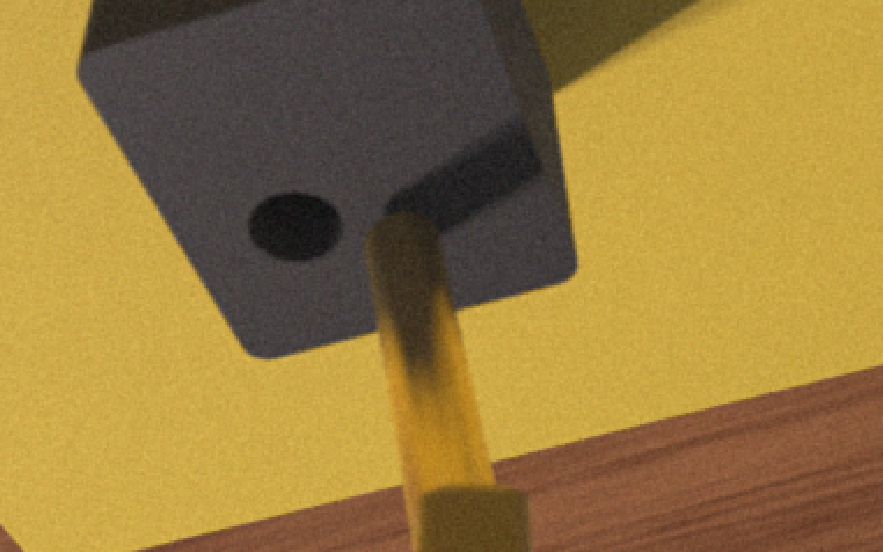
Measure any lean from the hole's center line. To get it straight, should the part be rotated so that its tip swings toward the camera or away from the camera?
Toward the camera

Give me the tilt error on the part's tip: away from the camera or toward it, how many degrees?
Away from the camera, 4°

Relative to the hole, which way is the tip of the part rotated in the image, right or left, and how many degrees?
Left, 6 degrees

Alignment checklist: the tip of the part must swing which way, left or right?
right

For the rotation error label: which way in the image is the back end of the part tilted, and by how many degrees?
Right, 6°

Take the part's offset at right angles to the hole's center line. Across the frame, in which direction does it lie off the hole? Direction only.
right

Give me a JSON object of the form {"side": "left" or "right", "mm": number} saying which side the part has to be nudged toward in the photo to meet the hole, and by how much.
{"side": "left", "mm": 10}

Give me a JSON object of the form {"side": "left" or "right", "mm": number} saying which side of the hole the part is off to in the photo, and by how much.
{"side": "right", "mm": 10}
